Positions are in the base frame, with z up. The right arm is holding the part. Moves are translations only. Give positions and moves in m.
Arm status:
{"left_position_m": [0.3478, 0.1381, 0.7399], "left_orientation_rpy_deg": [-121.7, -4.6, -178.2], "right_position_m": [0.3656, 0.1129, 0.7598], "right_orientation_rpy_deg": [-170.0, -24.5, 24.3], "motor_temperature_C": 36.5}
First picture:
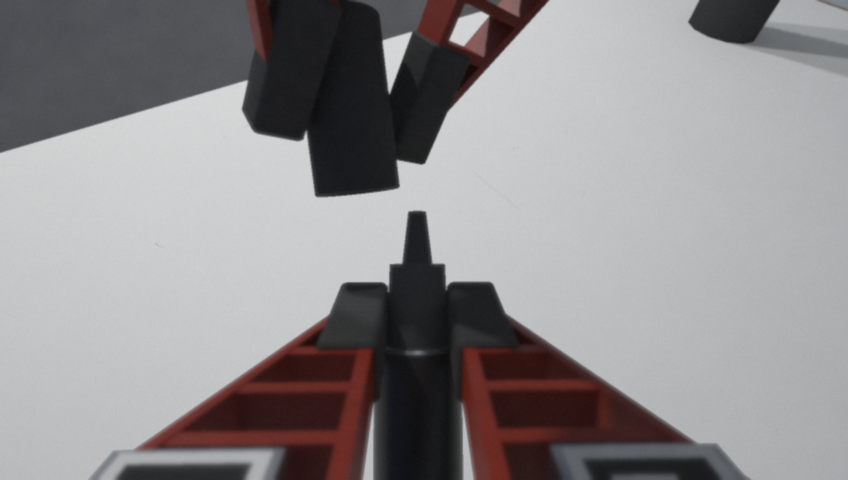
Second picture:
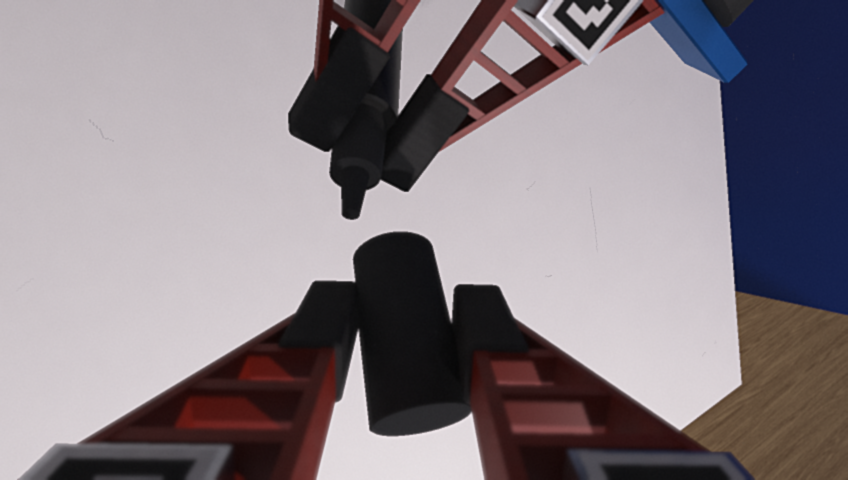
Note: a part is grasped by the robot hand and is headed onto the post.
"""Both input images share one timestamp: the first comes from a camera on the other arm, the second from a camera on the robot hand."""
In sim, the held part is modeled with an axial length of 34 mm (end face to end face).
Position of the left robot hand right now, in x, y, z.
[0.3478, 0.1381, 0.7399]
